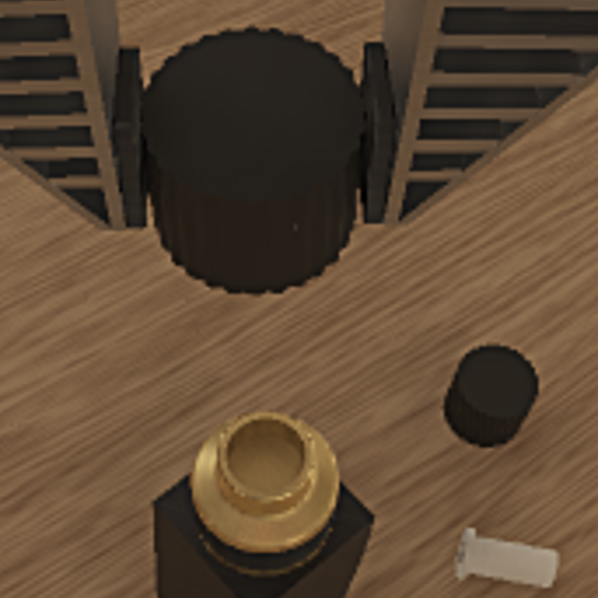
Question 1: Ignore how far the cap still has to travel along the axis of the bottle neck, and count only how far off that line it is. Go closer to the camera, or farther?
Farther.
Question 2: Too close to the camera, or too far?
Too close.
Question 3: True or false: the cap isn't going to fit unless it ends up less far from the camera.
False
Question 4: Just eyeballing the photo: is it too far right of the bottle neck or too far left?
It's too far left.
